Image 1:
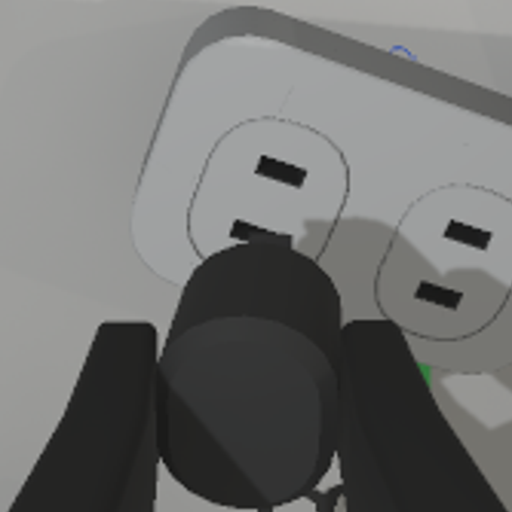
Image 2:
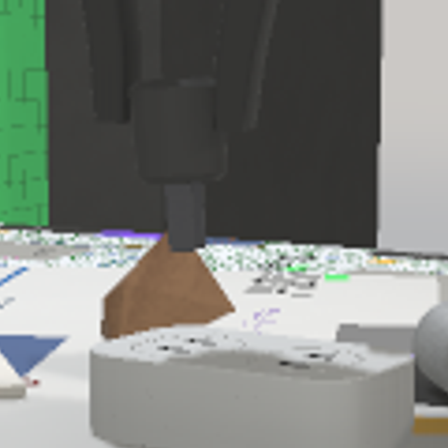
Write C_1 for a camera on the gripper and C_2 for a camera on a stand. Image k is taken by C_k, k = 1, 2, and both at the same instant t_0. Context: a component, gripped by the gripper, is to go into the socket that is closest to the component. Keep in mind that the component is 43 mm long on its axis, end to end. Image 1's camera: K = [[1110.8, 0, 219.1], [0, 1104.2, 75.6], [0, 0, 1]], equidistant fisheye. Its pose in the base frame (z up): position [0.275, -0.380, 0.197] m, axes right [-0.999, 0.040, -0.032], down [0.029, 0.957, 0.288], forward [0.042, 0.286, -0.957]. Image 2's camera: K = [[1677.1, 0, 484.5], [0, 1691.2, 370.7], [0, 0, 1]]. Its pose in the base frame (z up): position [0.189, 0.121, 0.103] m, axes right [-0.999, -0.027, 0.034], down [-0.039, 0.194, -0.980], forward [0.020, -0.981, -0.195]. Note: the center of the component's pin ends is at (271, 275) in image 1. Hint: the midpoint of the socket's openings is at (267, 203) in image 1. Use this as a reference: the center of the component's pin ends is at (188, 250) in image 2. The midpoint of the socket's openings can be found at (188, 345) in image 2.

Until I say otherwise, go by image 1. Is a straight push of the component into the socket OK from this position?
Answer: Not yet. Swing the component's back end 4.8° right and 2.2° away from the camera, pivoting on its tip. Turn it 19.8° clockwise, as seen from its back end. Move the component 0.11 cm towards the camera. Then guide it straight in.
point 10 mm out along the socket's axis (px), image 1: (268, 228)
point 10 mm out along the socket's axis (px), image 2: (188, 307)
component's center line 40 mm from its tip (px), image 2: (176, 90)
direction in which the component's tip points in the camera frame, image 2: [0.05, 0.99, 0.16]
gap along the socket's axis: 2.49 cm
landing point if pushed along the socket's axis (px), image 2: (188, 346)
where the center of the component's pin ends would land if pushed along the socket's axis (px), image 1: (269, 209)

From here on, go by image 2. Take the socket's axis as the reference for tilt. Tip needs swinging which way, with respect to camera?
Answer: Away from the camera.

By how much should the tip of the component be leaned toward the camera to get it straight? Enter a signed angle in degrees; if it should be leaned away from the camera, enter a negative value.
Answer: -3.1°
